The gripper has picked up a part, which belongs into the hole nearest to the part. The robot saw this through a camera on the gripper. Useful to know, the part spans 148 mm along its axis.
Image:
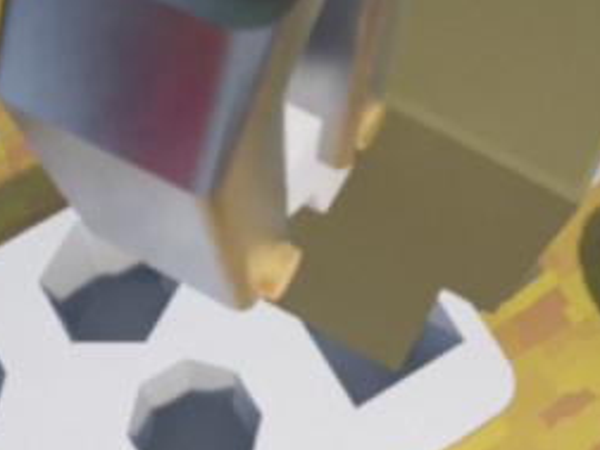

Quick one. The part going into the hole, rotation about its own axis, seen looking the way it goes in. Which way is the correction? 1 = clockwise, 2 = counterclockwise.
1
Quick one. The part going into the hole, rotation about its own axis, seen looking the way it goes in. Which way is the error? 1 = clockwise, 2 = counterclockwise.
2
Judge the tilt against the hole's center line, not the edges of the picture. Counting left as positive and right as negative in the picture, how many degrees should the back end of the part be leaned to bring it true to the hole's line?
-6°
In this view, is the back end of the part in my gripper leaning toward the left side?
Yes
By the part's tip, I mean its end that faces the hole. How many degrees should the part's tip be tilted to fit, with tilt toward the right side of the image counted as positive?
-6°
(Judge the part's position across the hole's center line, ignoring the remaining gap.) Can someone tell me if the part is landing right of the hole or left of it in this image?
It's landing left of it.
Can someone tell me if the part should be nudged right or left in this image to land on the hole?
It should be nudged right.
